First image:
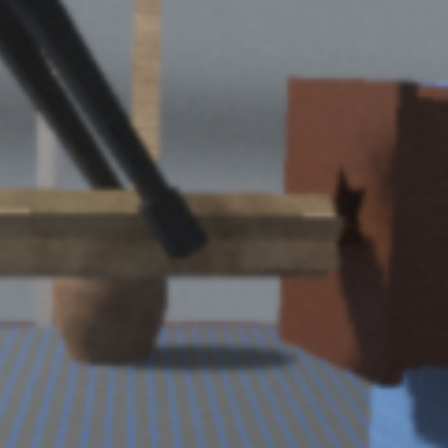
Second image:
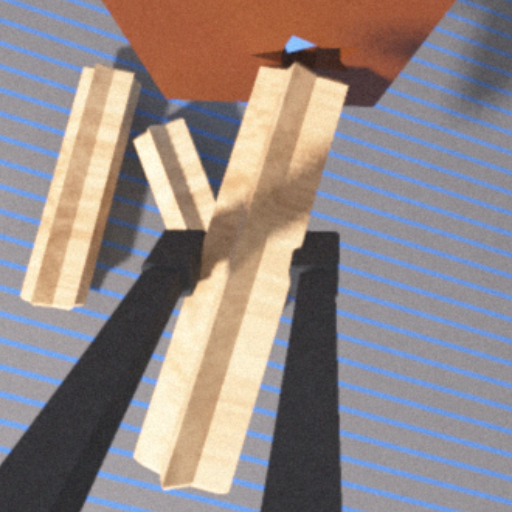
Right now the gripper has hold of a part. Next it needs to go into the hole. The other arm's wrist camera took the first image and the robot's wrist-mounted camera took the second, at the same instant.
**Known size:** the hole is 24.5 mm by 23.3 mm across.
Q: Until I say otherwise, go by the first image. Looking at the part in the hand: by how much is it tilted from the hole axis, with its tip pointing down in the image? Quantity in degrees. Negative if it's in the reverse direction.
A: 1

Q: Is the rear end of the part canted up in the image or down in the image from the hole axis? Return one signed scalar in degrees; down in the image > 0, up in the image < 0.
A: -1

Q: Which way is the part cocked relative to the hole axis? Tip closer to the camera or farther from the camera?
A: Closer

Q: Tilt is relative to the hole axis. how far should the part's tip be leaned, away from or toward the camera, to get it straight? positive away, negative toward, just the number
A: +16°
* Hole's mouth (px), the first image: [345, 214]
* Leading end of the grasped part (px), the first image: [335, 237]
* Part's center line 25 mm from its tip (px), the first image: [232, 237]
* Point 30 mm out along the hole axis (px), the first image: [230, 215]
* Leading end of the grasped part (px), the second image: [308, 77]
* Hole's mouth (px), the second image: [308, 58]
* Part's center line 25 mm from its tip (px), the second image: [276, 181]
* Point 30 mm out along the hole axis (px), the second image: [307, 194]
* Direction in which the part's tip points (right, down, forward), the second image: [0.27, -0.95, 0.17]
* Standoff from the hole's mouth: 3 mm
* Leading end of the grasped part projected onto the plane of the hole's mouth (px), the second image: [308, 66]
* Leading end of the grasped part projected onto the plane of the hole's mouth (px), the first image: [345, 237]
